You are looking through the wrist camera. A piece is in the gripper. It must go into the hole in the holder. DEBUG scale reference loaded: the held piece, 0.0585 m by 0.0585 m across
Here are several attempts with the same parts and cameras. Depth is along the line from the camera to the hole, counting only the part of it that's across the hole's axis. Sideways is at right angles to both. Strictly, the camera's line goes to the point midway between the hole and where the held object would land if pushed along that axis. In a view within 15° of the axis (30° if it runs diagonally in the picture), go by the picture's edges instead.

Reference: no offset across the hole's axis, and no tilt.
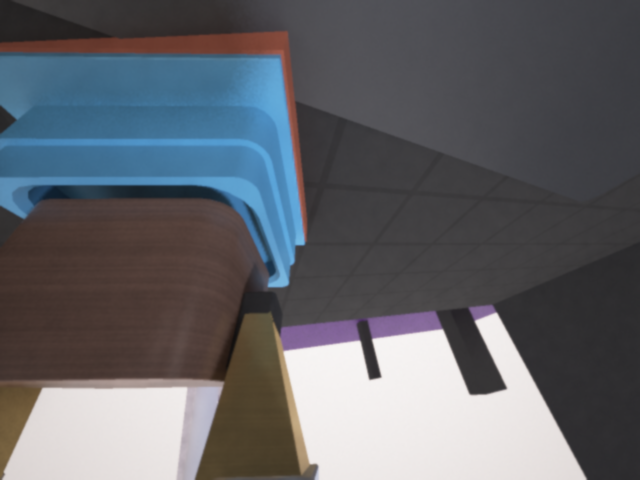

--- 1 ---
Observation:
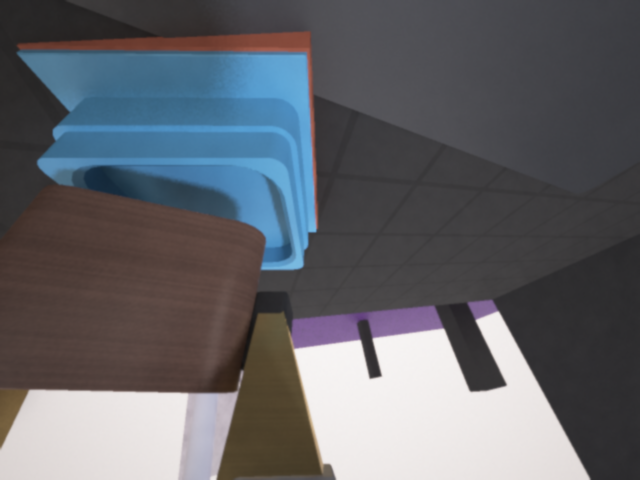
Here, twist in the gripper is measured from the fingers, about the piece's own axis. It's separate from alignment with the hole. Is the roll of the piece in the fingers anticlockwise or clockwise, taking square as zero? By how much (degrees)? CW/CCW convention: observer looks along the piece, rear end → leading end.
18° clockwise
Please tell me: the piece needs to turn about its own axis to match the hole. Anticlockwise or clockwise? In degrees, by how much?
18° anticlockwise
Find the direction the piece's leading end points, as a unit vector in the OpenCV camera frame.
[0.04, -0.87, 0.49]

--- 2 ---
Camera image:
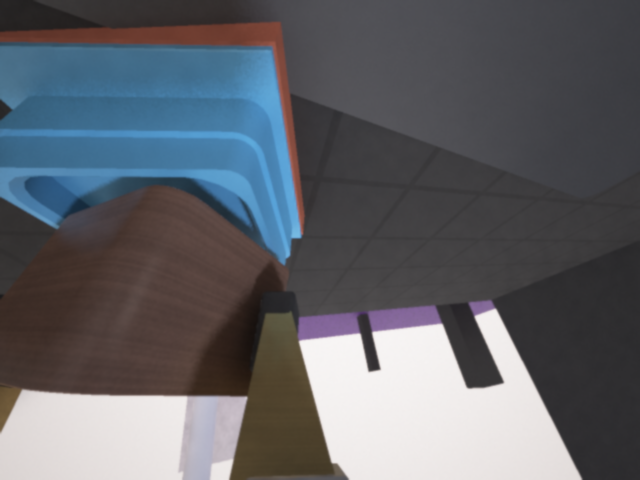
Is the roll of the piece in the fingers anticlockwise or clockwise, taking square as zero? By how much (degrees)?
25° anticlockwise
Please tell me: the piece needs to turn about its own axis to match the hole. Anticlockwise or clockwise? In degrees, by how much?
25° clockwise
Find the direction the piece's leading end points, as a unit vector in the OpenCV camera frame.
[0.09, -0.86, 0.51]

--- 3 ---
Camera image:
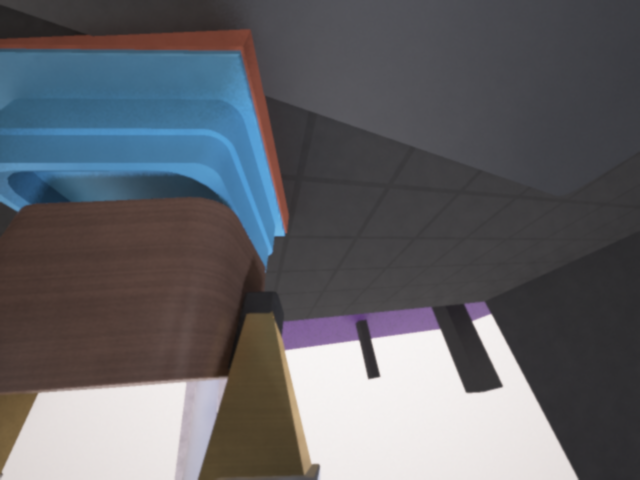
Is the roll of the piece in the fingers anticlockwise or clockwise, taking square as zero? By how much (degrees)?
0°
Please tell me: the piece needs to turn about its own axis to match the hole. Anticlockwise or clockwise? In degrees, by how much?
0°
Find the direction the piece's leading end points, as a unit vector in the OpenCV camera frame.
[-0.07, -0.88, 0.48]

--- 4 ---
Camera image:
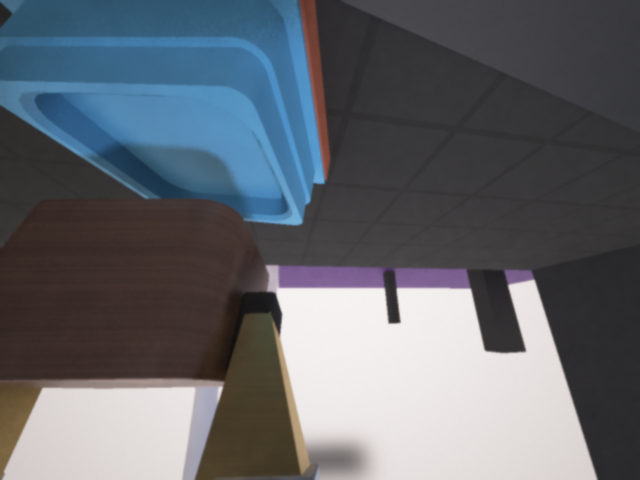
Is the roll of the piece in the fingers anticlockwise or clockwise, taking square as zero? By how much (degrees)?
0°
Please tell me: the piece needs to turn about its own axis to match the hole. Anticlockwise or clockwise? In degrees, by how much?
4° anticlockwise
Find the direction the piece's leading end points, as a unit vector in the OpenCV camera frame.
[-0.02, -0.85, 0.53]

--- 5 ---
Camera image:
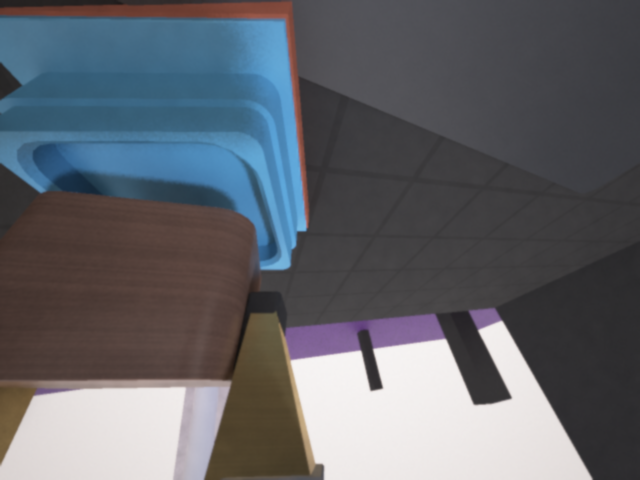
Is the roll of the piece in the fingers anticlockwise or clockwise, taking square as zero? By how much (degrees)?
10° clockwise
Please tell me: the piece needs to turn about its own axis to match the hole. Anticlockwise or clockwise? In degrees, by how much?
10° anticlockwise
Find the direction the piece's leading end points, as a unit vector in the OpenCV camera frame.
[-0.02, -0.85, 0.53]

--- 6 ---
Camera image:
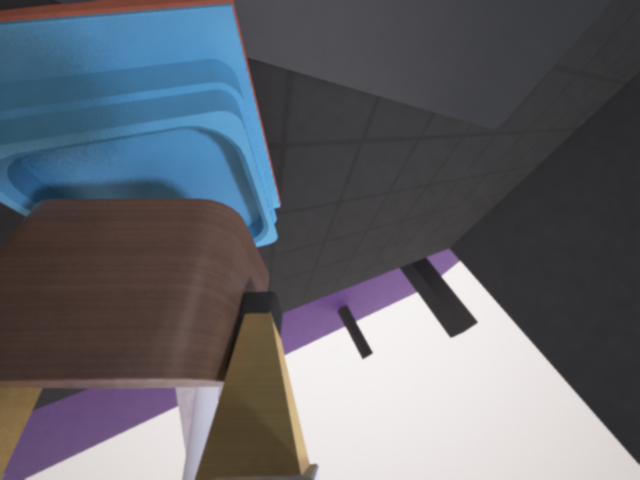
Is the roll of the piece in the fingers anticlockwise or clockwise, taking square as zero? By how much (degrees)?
0°
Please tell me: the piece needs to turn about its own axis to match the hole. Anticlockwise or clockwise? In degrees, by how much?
0°
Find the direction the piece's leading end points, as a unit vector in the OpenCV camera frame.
[-0.02, -0.85, 0.53]

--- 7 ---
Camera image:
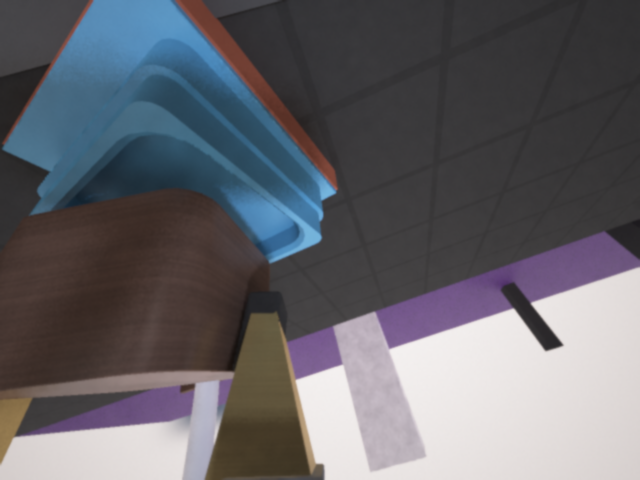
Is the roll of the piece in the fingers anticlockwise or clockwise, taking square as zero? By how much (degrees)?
9° anticlockwise
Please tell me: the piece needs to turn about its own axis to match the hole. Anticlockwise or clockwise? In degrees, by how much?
23° anticlockwise
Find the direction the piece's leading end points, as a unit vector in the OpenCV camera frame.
[-0.11, -0.86, 0.49]
